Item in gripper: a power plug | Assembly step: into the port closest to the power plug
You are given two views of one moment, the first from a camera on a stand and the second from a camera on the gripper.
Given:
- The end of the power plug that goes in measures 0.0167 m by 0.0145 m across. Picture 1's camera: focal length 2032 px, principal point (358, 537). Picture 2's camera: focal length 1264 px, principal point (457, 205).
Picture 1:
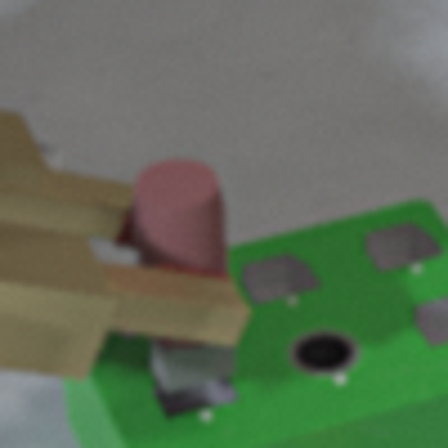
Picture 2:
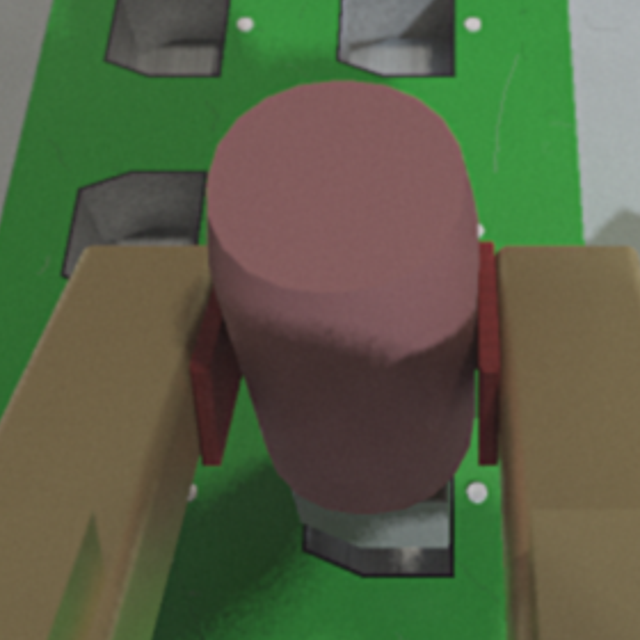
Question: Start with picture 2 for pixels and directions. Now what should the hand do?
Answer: It's lined up and straight, so push it straight in.
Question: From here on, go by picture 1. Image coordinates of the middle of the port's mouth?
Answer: (192, 388)
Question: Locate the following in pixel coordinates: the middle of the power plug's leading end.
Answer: (190, 364)
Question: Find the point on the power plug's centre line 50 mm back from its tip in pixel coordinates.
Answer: (177, 184)
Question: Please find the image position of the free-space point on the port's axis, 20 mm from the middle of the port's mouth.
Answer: (187, 321)
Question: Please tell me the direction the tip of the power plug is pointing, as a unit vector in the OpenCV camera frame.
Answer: [0.00, 0.70, 0.72]
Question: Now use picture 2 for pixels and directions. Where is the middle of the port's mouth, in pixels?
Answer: (380, 493)
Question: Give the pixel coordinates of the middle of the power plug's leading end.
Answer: (377, 466)
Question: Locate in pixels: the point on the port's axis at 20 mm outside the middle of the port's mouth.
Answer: (369, 414)
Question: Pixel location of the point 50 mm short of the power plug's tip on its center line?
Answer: (336, 183)
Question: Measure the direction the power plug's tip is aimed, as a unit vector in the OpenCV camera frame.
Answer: [0.00, 0.56, 0.83]
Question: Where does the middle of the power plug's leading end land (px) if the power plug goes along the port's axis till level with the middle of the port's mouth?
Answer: (380, 493)
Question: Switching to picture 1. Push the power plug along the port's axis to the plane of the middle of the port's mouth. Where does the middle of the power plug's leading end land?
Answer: (192, 388)
